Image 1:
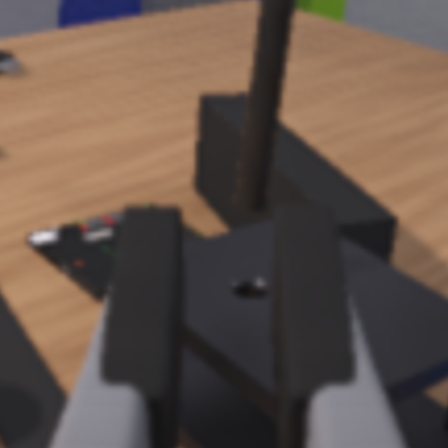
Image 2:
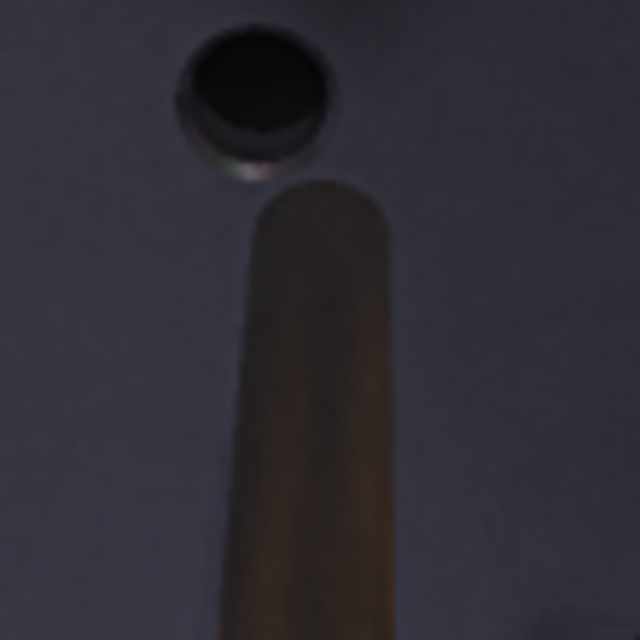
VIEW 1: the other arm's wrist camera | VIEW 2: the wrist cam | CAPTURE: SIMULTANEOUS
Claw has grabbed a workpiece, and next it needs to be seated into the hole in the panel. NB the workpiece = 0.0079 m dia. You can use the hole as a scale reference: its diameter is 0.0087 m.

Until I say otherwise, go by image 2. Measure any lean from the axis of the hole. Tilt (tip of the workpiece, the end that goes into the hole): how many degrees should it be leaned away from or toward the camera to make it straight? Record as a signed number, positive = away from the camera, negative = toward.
3°
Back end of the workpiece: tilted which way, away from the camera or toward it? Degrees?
Away from the camera, 3°
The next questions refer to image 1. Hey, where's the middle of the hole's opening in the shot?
(250, 288)
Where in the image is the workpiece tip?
(250, 205)
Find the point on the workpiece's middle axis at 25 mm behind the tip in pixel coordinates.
(263, 106)
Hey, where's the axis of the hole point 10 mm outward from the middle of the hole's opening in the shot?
(253, 252)
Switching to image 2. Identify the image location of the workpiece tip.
(321, 245)
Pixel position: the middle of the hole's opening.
(257, 103)
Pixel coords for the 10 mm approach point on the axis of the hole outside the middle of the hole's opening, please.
(252, 162)
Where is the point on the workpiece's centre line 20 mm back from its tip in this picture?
(314, 420)
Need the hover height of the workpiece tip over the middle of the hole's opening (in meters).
0.021
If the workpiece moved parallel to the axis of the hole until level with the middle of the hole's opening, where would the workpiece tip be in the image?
(326, 112)
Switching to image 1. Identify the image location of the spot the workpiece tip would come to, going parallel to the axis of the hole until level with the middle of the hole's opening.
(243, 280)
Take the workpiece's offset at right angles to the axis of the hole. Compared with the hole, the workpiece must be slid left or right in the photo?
Right
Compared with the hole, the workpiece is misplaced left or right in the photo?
Left
